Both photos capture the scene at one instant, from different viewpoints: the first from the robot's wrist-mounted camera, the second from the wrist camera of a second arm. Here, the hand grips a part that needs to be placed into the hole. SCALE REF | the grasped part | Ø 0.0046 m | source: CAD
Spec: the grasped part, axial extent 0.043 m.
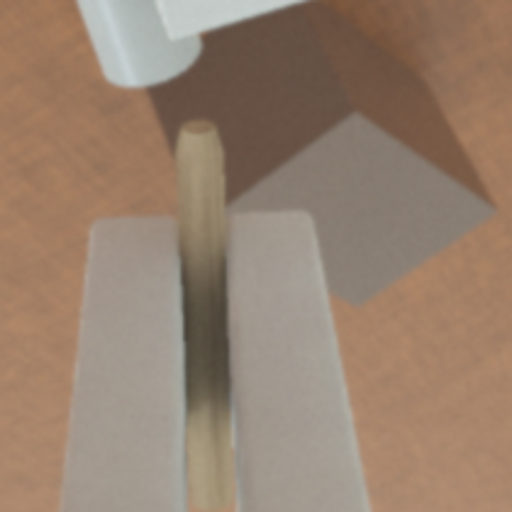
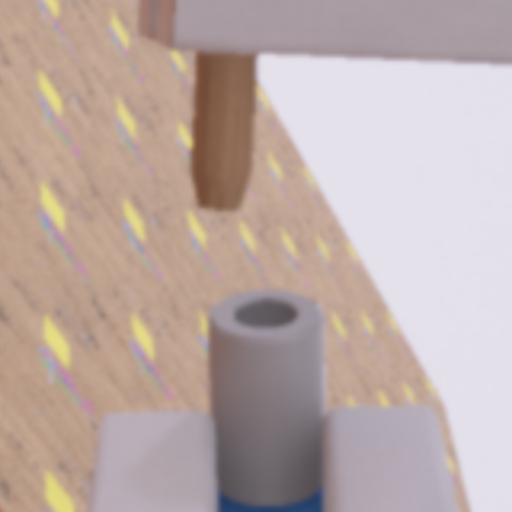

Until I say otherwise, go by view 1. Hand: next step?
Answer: Swing the part's rear end 15.4° right and 4.9° away from the camera, pivoting on its tip. Shift the part 1.9 mm left and 3.3 mm towards the camera. Then guide it straight in.
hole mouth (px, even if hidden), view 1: (153, 61)
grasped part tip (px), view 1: (198, 127)
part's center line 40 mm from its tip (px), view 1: (210, 475)
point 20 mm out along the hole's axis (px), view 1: (215, 236)
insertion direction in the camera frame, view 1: [-0.29, -0.84, -0.45]
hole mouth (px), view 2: (265, 313)
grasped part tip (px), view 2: (219, 207)
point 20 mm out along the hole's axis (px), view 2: (259, 67)
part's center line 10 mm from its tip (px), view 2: (226, 73)
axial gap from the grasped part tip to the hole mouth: 9.8 mm
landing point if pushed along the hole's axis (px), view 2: (223, 325)
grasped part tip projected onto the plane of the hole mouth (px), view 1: (168, 40)
